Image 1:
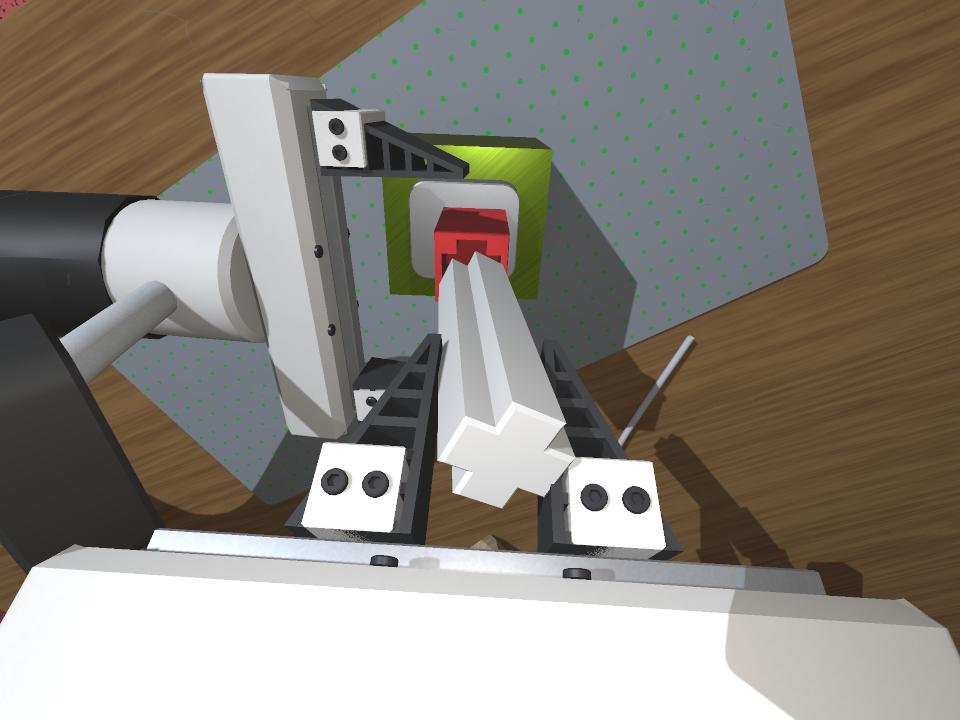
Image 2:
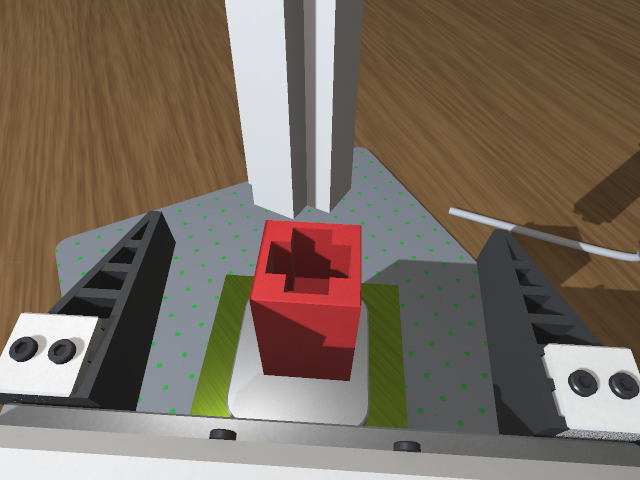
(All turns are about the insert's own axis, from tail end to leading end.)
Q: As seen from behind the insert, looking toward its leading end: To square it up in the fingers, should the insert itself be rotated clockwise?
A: no
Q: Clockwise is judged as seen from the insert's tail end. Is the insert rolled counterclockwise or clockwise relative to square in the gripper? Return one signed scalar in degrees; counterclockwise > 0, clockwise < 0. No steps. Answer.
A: -25.8
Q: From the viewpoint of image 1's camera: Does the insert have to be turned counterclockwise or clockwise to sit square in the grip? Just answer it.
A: counterclockwise
